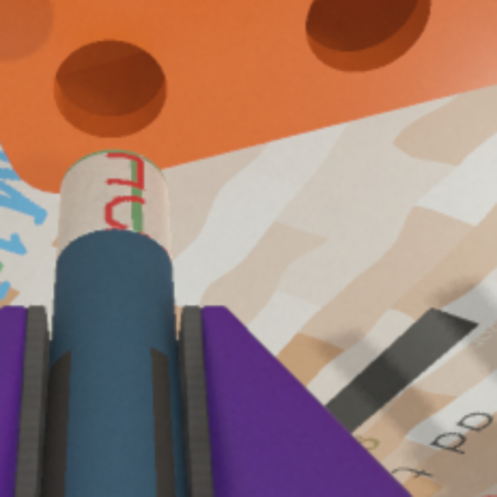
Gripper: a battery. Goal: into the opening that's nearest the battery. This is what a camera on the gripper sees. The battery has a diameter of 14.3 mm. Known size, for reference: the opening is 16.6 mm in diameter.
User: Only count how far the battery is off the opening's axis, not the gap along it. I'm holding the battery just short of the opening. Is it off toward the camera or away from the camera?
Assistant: It's off away from the camera.
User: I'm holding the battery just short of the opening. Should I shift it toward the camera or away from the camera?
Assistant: I should shift it toward the camera.
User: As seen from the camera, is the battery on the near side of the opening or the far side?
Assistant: far
